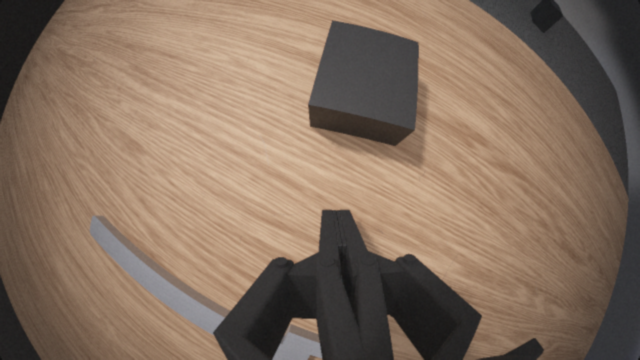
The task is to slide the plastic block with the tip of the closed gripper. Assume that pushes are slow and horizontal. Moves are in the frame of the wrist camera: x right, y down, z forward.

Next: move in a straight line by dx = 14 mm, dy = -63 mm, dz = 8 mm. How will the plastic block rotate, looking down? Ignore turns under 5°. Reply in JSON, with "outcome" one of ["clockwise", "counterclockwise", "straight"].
{"outcome": "straight"}

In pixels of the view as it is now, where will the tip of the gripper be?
(357, 118)

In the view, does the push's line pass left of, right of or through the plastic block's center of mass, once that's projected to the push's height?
Through it

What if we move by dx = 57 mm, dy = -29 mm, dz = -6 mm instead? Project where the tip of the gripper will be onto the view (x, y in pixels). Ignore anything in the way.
(437, 174)

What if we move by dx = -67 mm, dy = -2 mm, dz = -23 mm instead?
(199, 230)

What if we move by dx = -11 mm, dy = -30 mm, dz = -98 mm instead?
(292, 142)
